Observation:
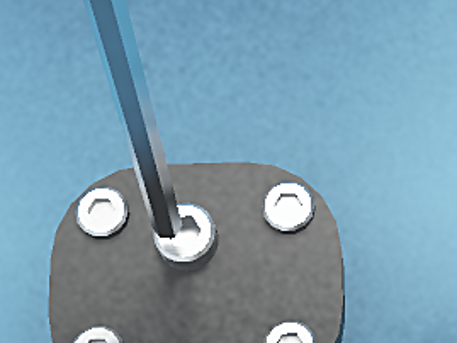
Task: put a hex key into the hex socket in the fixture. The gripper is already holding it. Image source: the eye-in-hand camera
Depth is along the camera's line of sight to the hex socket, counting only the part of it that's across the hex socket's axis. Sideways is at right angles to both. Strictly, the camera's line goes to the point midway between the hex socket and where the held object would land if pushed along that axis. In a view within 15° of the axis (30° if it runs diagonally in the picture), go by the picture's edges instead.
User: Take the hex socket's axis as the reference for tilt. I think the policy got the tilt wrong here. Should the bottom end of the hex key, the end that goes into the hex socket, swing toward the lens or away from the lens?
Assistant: away
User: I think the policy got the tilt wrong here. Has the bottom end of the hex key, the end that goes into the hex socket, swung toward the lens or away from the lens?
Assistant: toward
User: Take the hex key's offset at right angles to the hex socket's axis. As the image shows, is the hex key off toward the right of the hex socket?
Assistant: No
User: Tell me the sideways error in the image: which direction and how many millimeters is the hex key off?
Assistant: Left, 1 mm
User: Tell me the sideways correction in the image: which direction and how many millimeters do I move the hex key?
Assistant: Right, 1 mm
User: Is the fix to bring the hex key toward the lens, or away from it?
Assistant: Away from the lens, 1 mm.
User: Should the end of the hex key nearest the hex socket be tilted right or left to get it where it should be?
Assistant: right
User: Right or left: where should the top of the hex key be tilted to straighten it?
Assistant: left
